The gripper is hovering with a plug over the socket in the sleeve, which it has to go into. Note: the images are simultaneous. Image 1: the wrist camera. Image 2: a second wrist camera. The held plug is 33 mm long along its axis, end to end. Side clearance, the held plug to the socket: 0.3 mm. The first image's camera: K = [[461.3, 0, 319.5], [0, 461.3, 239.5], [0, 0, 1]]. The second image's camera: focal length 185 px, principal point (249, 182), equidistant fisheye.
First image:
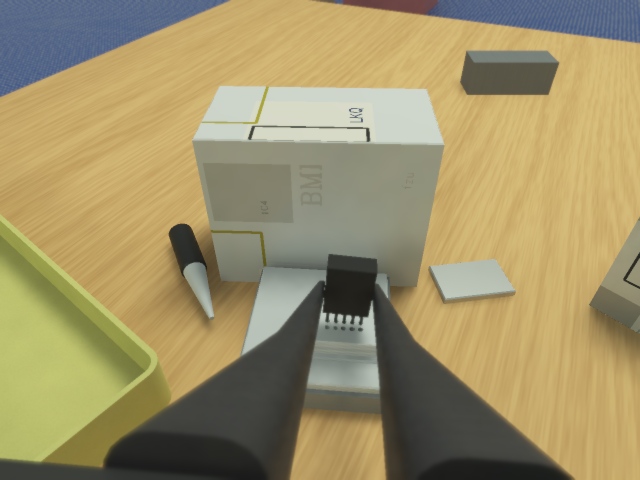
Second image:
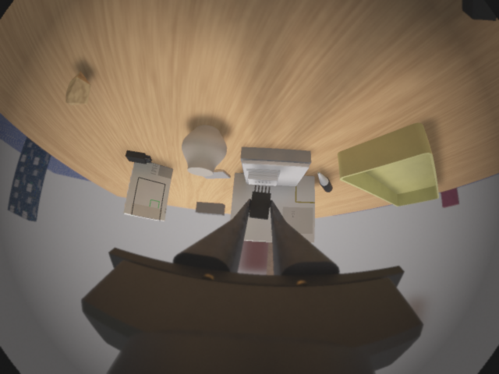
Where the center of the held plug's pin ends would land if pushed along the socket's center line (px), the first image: (343, 325)
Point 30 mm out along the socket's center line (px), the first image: (346, 275)
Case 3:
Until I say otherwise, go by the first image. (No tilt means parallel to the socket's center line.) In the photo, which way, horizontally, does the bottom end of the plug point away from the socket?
Left
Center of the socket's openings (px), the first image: (343, 324)
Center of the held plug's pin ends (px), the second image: (262, 186)
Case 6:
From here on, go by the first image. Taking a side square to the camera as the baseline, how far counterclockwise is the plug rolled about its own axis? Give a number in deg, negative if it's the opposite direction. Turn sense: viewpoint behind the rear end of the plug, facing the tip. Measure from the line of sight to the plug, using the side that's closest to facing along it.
4
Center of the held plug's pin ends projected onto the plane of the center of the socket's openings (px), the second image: (262, 182)
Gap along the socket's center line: 0.004 m
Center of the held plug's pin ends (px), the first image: (344, 318)
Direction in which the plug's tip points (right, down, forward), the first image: [-0.06, 0.75, 0.66]
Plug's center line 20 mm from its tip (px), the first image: (349, 286)
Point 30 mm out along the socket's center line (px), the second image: (261, 211)
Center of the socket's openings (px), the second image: (262, 182)
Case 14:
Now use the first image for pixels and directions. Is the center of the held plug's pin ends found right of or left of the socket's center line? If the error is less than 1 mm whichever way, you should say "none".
none
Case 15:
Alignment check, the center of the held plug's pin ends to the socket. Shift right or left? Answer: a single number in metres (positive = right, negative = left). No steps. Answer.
0.000
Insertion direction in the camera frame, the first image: [0.00, 0.75, 0.66]
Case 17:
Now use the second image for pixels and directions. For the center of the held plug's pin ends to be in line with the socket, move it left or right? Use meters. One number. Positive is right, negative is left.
0.000
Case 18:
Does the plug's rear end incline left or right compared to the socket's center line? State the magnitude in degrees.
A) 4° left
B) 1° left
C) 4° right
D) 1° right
A
